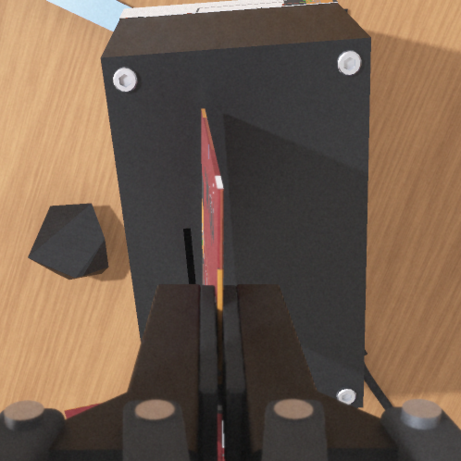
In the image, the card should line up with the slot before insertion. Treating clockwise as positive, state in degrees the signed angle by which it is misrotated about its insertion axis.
+5°
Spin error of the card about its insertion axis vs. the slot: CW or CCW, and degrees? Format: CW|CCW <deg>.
CW 5
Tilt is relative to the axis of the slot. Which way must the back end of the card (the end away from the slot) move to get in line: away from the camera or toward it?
Away from the camera
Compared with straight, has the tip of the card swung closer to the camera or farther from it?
farther
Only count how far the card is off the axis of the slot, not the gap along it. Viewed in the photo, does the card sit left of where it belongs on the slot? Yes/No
No
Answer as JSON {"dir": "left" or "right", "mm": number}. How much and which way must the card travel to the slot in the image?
{"dir": "left", "mm": 2.2}
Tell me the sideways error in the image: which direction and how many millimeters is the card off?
Right, 2.2 mm
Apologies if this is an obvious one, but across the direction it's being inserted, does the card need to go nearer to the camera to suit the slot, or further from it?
further
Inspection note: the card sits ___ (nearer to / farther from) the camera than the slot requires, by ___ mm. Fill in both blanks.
Nearer to, 35.0 mm
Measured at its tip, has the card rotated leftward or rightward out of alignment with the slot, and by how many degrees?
Leftward, 2°
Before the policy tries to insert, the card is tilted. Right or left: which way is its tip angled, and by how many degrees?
Left, 2 degrees
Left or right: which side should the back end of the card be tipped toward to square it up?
Left
